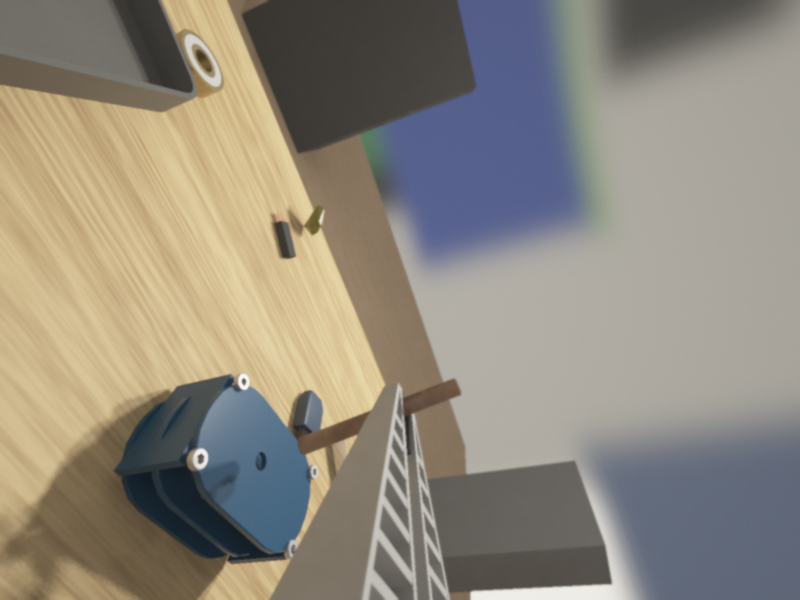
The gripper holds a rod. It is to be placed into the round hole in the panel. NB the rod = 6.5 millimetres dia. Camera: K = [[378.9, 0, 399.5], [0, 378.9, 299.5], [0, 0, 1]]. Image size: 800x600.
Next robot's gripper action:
Tilt the rod's rear end 11° down in the image and 10° closer to the camera, pivoting on its tip. Shift the rod 2.9 mm down in the image and 2.6 mm farther from the camera. Then slide it straight in.
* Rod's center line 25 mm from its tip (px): [365, 422]
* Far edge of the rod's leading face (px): [303, 446]
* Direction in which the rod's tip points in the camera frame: [-0.93, 0.36, 0.02]
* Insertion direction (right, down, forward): [-0.94, 0.24, 0.24]
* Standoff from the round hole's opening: 19.0 mm
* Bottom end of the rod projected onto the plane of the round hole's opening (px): [256, 453]
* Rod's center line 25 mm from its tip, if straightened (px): [364, 436]
